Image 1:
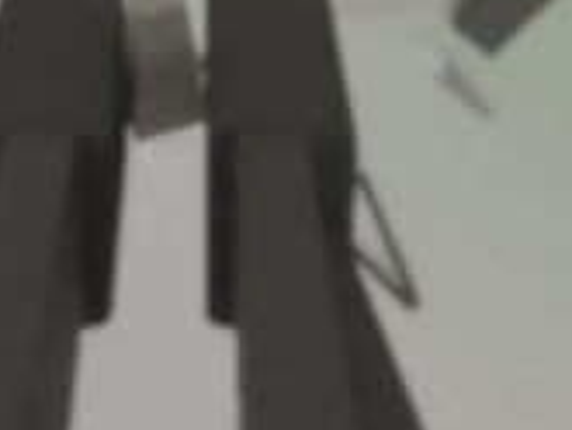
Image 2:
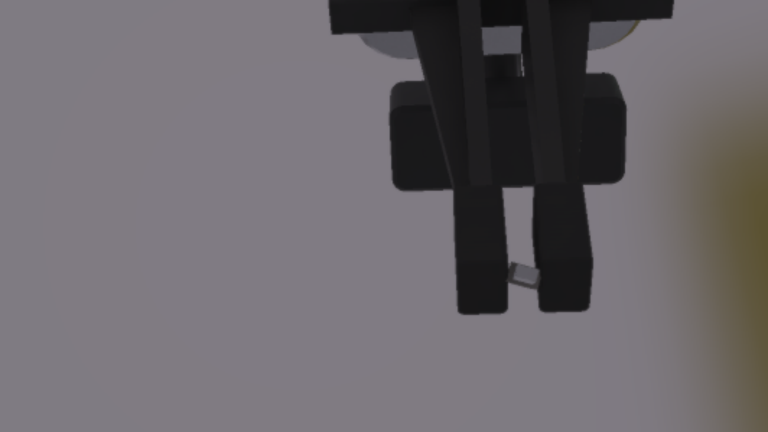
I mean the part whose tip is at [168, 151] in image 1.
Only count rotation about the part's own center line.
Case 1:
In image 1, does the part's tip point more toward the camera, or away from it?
Away

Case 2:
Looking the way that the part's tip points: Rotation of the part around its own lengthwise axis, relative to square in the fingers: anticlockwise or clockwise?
Anticlockwise

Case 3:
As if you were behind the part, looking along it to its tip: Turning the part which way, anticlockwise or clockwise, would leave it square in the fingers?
Clockwise

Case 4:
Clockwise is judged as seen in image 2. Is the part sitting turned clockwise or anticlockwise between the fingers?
Clockwise
